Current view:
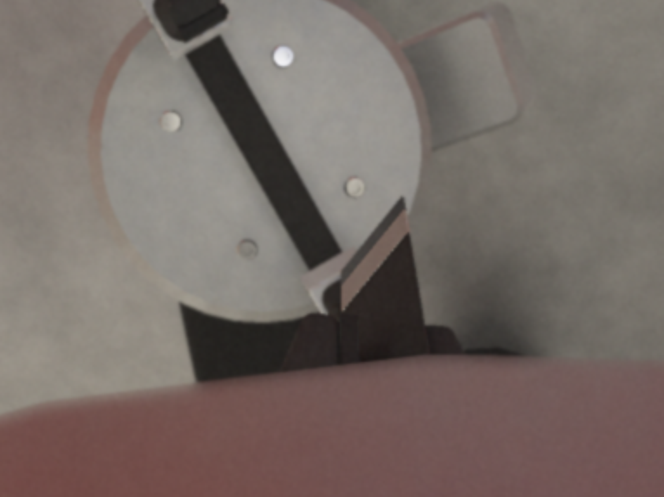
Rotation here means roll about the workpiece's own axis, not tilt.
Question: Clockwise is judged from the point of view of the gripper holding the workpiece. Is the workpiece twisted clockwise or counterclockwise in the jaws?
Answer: clockwise

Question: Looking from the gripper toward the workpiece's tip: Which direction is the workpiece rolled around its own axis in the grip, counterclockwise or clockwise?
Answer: clockwise

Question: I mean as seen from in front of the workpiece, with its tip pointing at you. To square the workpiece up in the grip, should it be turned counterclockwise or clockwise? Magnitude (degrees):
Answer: clockwise, 29°
